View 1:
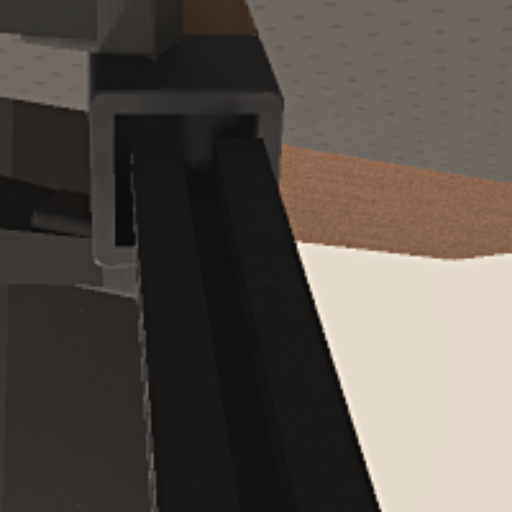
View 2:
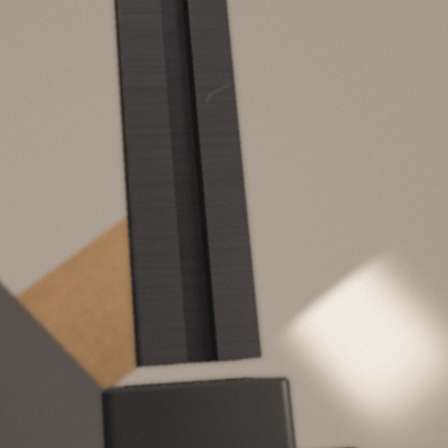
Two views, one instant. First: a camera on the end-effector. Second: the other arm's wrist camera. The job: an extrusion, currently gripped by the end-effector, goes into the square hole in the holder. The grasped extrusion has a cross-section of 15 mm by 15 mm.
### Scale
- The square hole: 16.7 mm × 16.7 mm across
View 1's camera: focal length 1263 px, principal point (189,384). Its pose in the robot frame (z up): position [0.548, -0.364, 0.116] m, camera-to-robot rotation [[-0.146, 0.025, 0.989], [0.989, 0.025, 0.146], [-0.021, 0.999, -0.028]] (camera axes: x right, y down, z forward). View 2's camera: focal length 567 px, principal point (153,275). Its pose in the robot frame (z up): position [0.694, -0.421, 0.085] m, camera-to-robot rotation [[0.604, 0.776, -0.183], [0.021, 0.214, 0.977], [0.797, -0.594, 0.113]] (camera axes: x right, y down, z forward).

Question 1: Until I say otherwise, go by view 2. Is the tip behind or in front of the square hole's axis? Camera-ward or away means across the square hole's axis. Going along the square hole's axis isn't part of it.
behind
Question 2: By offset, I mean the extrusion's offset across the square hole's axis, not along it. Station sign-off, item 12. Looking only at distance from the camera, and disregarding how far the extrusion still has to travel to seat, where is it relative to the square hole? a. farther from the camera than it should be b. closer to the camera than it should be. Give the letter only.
a
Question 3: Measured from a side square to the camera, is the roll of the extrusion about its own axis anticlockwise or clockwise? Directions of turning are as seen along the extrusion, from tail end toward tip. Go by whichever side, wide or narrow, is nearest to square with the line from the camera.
anticlockwise
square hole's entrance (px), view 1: (185,182)
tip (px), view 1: (197,201)
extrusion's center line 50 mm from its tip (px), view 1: (240,446)
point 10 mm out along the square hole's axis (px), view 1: (191,217)
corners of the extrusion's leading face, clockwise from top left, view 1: (130,142), (262,137), (260,256), (134,261)
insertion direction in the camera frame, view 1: [-0.07, -0.53, 0.85]
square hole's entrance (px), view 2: (186,382)
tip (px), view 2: (193,363)
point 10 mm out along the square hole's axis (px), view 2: (180,307)
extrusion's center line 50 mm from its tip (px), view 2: (167,30)
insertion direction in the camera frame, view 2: [0.07, 0.98, -0.17]
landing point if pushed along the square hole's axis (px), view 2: (194,381)
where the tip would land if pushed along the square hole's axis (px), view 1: (195,192)
